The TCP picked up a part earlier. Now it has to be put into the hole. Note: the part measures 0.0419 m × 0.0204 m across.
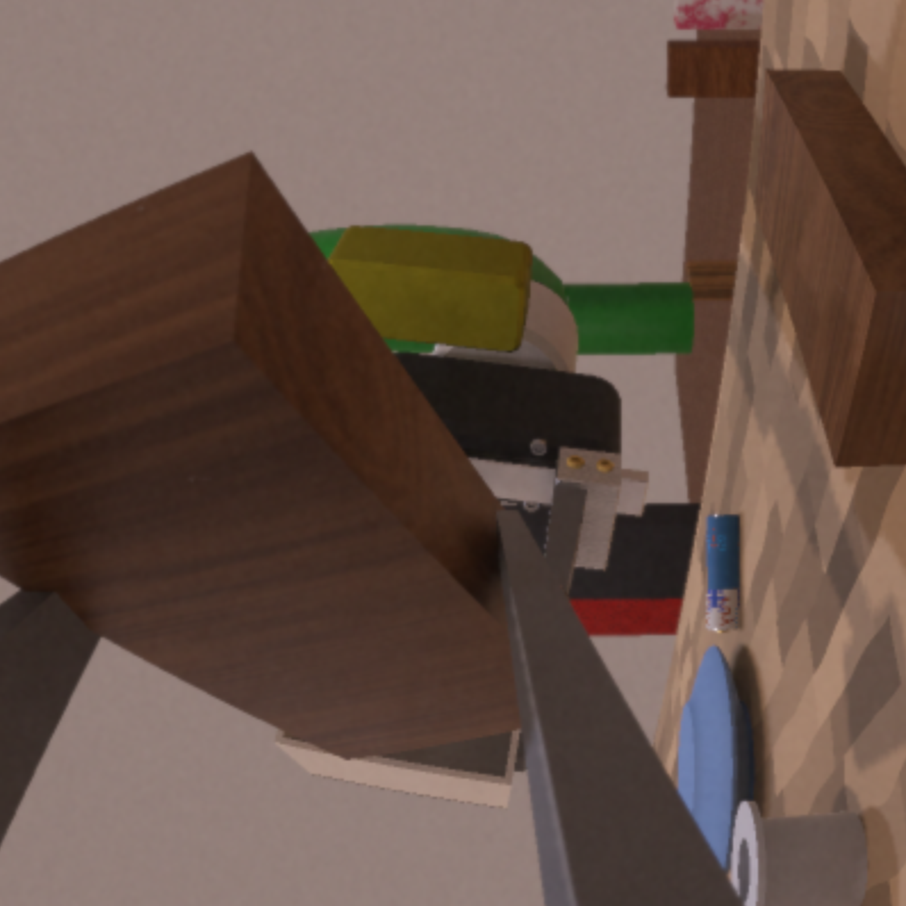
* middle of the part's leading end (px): (457, 682)
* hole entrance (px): (402, 706)
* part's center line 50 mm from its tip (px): (311, 568)
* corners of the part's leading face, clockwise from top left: (341, 650), (569, 597), (589, 714), (346, 760)
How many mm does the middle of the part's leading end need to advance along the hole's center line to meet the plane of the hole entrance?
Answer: Can't tell exactly from nearly end-on: roughly 21 to 40 mm. A side view would settle it.
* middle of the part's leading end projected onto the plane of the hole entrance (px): (461, 713)
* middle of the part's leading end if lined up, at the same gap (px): (390, 673)
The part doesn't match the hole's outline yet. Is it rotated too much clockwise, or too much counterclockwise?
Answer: It's rotated too much counterclockwise.
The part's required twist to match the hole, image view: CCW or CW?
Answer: CW
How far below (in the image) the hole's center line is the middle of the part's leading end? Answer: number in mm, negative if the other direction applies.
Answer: 1.4
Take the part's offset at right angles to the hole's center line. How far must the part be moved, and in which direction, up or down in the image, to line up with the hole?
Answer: 1.4 mm up
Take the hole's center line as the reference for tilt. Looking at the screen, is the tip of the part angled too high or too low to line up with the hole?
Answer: Too low
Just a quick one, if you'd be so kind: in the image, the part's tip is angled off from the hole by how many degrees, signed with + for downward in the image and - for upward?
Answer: +3°
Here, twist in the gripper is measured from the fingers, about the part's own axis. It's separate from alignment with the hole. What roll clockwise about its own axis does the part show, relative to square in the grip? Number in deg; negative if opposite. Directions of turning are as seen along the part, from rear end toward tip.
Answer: -2
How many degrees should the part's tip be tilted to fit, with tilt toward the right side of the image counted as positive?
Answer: -19°
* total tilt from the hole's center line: 19°
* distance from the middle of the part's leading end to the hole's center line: 11.2 mm
